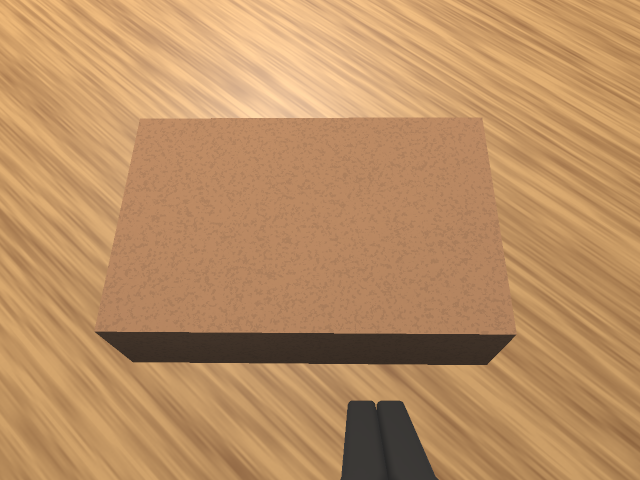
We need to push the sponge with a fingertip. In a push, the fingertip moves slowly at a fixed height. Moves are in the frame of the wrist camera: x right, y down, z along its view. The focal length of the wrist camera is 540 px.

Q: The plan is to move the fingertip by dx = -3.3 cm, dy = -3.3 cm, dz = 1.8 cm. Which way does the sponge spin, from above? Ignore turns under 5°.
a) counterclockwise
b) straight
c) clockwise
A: c
